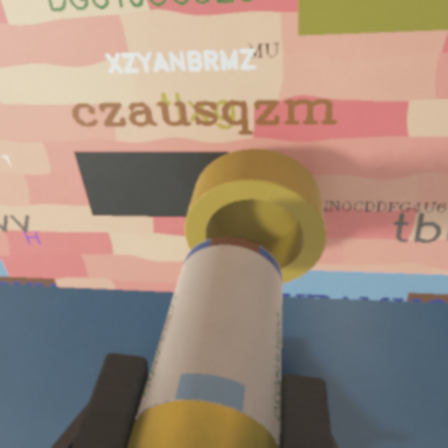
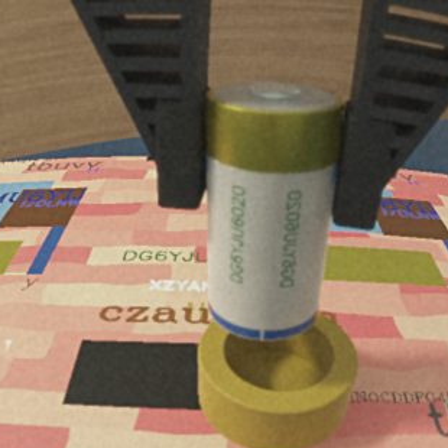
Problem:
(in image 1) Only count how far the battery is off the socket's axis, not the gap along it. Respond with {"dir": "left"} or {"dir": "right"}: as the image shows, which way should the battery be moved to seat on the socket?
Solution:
{"dir": "right"}
